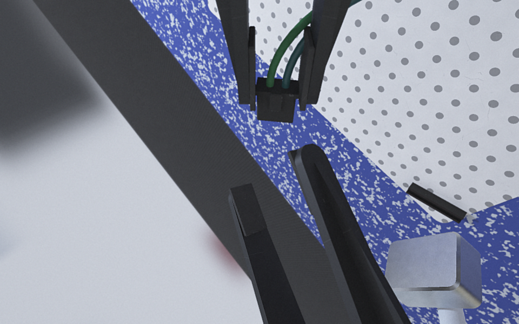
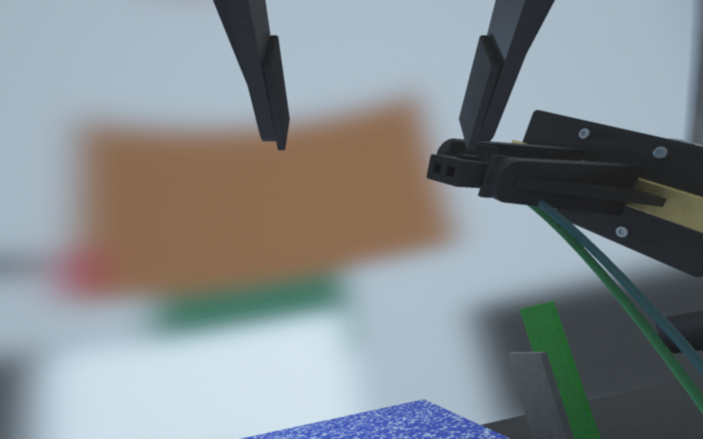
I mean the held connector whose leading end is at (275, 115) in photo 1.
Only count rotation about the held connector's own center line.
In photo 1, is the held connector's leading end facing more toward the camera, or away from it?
Away

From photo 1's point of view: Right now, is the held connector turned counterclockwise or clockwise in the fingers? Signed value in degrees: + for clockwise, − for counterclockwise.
+7

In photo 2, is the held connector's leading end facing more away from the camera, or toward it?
Toward
